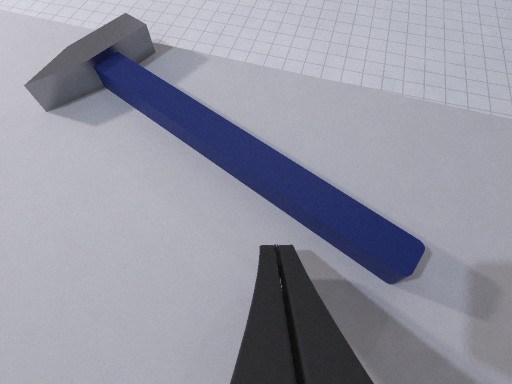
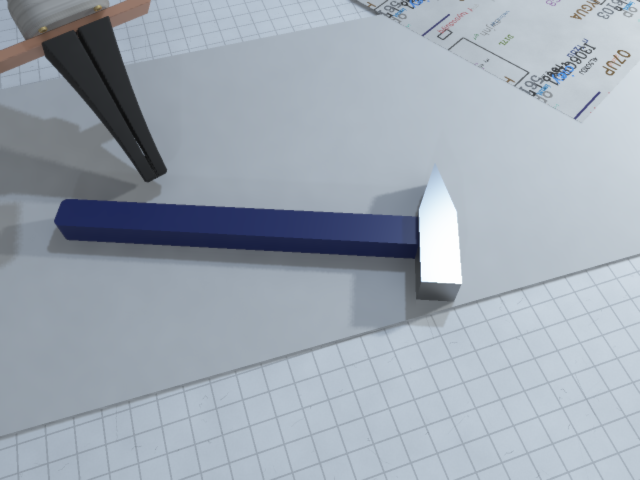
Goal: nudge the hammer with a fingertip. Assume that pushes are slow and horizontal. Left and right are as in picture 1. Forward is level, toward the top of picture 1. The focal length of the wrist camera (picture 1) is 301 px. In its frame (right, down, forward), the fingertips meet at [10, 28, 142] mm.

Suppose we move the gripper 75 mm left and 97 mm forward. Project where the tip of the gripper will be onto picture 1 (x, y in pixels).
[151, 102]

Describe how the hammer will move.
It slides, and turns counterclockwise by about 10° (seen from above).

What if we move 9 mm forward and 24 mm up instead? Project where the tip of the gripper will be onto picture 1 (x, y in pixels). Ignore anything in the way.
[278, 211]

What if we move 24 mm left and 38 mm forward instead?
[229, 181]

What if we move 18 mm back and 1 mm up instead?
[277, 290]

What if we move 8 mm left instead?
[258, 251]
